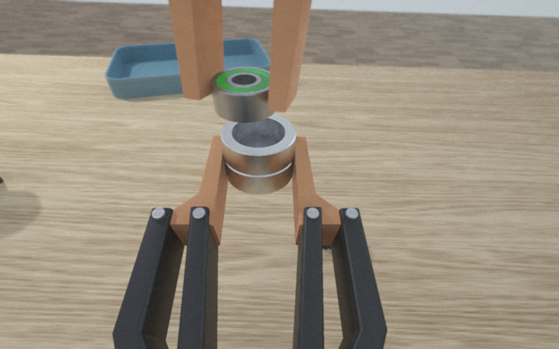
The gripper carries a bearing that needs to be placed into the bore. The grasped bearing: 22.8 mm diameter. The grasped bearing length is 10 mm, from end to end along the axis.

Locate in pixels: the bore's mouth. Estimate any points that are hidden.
[258, 131]
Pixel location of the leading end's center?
[246, 106]
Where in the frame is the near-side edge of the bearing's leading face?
[246, 122]
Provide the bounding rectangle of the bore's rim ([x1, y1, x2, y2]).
[231, 117, 285, 147]
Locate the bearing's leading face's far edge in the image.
[245, 91]
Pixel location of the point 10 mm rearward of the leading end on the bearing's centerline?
[244, 79]
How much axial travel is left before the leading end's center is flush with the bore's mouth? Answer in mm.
17.7 mm
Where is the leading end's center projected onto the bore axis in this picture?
[257, 93]
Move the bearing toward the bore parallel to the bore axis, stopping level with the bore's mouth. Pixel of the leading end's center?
[248, 144]
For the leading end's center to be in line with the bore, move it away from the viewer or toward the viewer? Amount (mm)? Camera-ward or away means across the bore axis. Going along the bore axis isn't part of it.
away, 9.5 mm
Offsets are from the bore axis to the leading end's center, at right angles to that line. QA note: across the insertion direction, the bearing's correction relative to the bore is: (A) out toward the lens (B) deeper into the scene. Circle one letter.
B
